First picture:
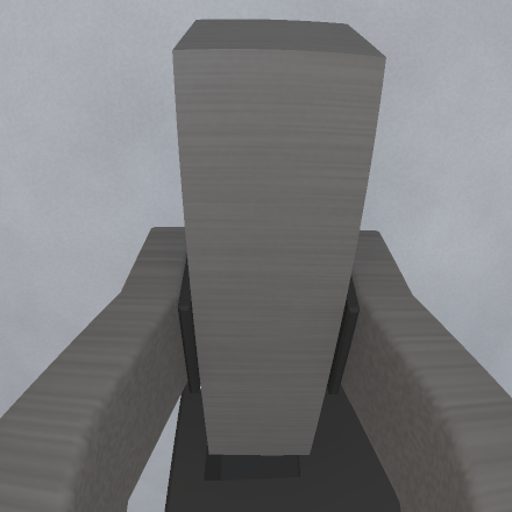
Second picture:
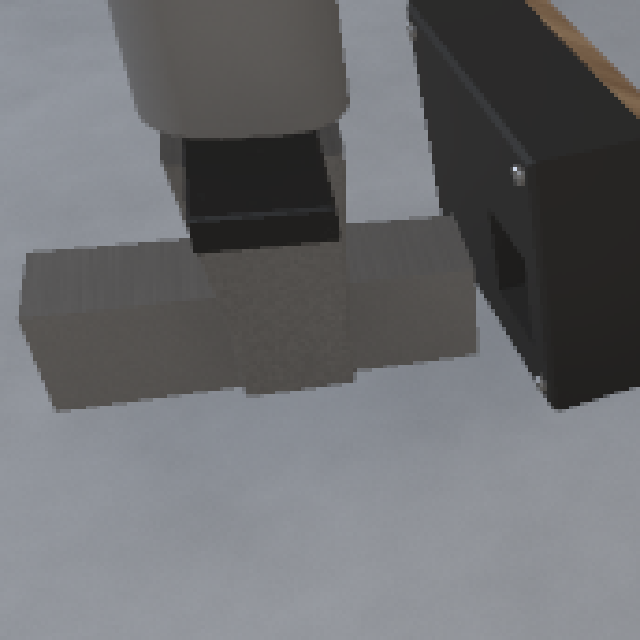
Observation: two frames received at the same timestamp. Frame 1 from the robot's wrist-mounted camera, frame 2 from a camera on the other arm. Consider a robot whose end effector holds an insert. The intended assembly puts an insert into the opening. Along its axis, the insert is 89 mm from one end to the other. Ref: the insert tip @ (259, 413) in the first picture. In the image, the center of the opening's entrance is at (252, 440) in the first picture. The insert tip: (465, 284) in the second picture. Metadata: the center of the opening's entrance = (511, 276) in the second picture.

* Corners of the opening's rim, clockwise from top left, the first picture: (210, 407), (295, 402), (300, 476), (203, 480)
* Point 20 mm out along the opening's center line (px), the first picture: (244, 393)
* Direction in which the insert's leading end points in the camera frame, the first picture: [-0.01, 0.76, 0.65]
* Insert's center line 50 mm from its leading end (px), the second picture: (241, 310)
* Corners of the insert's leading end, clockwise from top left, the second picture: (453, 214), (474, 269), (478, 354), (458, 298)
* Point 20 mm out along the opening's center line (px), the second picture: (429, 297)
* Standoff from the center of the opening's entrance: 10.5 mm
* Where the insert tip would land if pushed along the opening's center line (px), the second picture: (507, 274)
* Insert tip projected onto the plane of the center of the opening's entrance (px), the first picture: (262, 436)
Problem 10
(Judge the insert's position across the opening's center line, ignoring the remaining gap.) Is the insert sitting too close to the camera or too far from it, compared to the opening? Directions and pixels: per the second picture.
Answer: Too far
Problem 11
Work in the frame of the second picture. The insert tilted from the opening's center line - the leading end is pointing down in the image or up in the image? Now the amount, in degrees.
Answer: Down, 8°
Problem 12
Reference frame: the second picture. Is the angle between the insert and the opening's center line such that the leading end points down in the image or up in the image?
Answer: Down
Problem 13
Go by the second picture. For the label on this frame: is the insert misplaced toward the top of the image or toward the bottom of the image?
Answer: Top
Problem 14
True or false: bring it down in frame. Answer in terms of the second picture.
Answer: True
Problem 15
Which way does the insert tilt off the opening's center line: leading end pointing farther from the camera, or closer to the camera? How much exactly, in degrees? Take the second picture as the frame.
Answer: Closer, 2°
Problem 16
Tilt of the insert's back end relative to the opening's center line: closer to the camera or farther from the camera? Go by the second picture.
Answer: Farther
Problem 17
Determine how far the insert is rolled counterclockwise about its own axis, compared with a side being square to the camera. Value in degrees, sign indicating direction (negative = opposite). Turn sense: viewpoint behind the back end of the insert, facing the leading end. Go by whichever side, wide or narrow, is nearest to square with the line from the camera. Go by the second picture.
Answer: -35
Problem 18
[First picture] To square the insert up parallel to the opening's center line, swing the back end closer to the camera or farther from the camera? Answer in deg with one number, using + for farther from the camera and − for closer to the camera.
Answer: 6
